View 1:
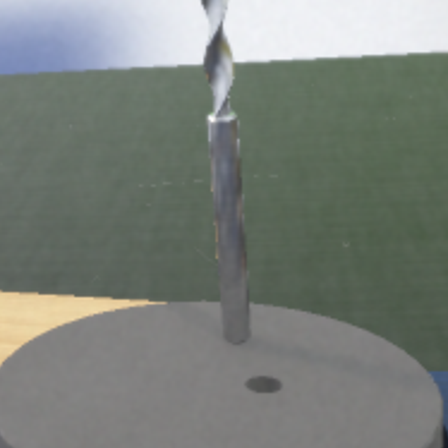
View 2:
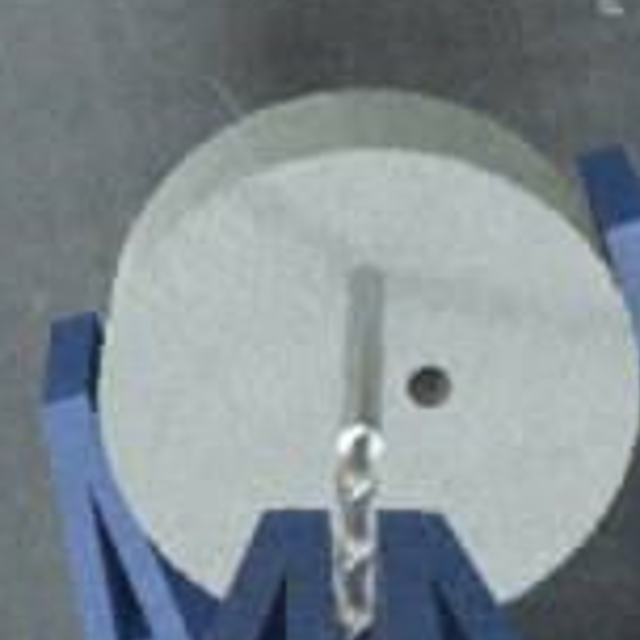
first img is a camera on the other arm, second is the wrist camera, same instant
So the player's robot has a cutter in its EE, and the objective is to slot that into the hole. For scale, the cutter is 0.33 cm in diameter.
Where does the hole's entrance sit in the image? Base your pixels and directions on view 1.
x=263, y=384
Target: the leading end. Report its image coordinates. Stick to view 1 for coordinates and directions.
x=237, y=338
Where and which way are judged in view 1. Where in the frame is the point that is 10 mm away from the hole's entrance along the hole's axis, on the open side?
x=266, y=298
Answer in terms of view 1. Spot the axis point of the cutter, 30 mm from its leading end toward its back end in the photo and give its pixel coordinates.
x=220, y=93
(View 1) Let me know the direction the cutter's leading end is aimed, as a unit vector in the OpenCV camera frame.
[0.08, 0.94, 0.32]
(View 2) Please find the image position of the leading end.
x=366, y=280
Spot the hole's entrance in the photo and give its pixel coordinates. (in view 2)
x=429, y=387
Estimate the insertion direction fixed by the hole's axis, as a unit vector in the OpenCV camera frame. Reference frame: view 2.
[0.00, -0.37, 0.93]
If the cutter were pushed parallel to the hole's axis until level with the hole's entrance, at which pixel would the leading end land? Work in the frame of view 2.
x=366, y=278
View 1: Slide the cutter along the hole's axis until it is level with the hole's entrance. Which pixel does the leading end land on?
x=237, y=340
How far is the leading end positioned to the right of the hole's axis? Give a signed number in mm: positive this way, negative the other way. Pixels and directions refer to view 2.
-4.1
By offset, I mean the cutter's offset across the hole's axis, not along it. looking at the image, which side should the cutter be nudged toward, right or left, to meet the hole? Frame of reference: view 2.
right
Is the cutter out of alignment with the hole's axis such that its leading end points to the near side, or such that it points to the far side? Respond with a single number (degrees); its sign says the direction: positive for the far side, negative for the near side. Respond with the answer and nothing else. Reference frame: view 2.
-4
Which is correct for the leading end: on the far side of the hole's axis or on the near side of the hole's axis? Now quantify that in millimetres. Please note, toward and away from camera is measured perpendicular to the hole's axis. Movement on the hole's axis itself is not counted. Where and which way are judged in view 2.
near side, 11.3 mm
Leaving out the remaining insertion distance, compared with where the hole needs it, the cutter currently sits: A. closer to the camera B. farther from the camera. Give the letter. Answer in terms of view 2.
A
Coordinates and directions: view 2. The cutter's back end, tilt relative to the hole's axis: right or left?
left
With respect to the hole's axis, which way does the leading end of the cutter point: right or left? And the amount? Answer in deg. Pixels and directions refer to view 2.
right, 4 degrees
